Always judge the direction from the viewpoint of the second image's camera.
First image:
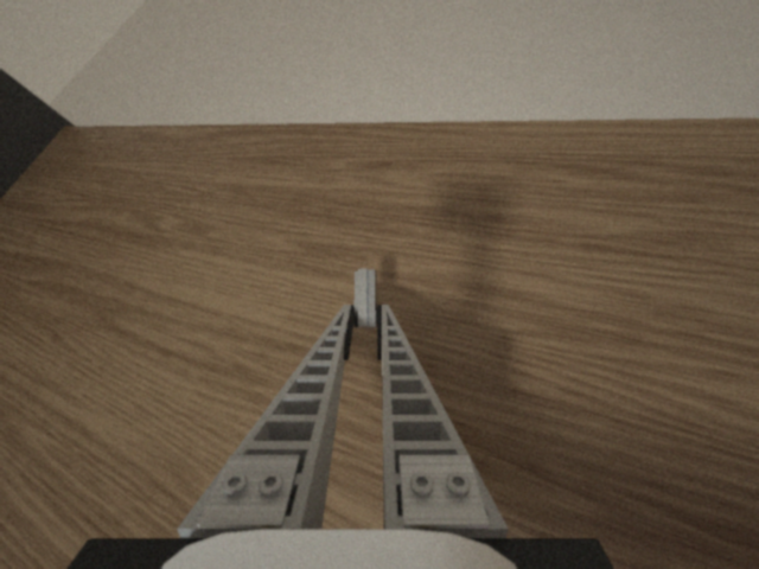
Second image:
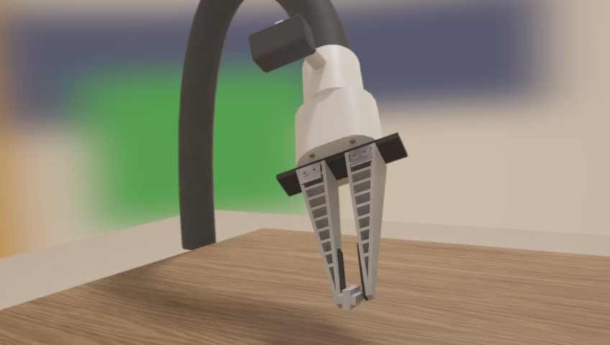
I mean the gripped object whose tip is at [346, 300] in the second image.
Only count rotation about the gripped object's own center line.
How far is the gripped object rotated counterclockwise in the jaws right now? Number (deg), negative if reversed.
-17

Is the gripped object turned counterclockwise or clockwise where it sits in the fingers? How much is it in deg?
17° clockwise
